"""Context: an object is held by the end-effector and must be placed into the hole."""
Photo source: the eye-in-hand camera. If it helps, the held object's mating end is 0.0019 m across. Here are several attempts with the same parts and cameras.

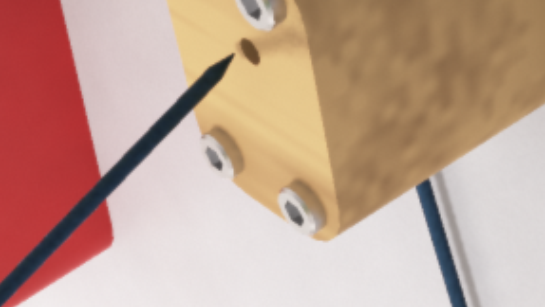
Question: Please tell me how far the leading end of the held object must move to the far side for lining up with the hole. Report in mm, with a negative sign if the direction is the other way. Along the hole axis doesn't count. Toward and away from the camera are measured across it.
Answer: -2.6

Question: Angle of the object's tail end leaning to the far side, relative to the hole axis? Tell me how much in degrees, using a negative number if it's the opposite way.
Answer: 5
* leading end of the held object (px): (234, 53)
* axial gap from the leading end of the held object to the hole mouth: 0.4 mm

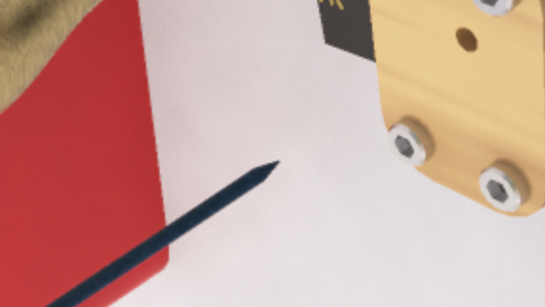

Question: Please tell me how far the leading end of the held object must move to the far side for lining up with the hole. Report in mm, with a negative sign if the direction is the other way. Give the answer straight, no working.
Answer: -1.3

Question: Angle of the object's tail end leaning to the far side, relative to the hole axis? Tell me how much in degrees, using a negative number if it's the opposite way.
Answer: 1
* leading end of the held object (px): (279, 161)
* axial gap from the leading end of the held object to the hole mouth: 26.0 mm

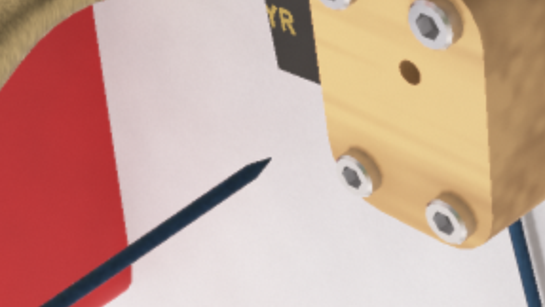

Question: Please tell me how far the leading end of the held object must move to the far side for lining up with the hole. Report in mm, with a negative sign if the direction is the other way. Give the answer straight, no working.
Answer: -2.7

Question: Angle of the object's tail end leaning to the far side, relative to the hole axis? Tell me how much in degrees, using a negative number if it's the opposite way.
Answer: 0
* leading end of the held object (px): (271, 158)
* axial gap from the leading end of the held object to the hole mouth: 17.9 mm

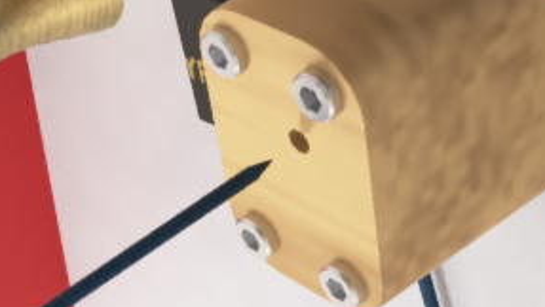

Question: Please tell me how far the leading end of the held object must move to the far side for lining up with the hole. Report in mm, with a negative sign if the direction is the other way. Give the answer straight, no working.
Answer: 0.0

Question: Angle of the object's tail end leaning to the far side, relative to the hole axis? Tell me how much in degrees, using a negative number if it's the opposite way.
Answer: 0
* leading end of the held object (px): (271, 160)
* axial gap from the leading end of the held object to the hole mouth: 3.9 mm

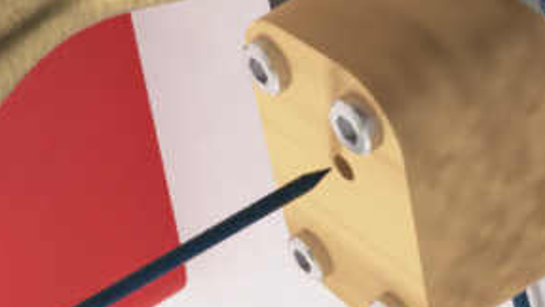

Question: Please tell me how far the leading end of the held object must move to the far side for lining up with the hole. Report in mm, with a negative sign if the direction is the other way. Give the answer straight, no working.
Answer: -1.8

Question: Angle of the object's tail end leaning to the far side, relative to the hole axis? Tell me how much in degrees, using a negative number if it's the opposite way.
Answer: 6
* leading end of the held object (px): (331, 168)
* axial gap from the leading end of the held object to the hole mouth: 0.4 mm

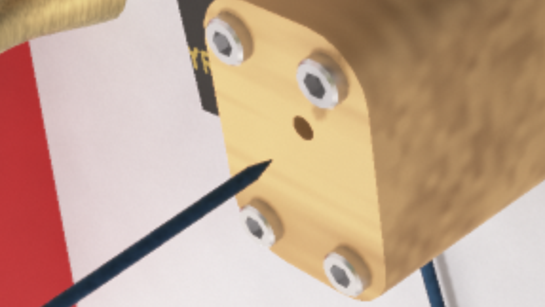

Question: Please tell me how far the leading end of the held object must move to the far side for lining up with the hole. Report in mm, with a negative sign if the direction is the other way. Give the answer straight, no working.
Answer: 0.7

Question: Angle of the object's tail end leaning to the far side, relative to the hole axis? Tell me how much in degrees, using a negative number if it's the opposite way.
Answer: 0
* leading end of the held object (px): (271, 160)
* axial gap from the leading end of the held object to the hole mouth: 5.7 mm

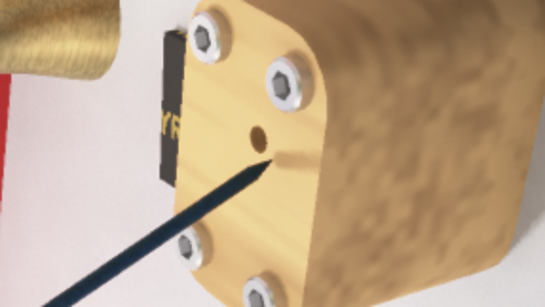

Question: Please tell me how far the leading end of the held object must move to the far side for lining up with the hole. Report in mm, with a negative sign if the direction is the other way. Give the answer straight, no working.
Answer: 1.7

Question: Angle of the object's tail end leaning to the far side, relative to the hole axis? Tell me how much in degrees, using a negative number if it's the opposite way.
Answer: 4
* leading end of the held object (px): (271, 160)
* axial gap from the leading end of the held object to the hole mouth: 0.2 mm

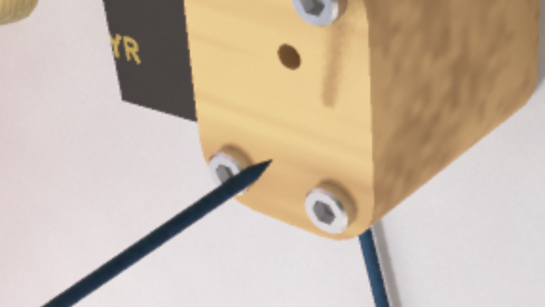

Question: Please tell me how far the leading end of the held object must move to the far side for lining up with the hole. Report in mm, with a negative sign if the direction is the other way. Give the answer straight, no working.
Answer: -3.2

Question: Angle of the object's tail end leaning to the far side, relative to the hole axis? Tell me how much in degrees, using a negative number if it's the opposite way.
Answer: 9
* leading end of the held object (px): (271, 160)
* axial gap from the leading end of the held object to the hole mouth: 7.6 mm
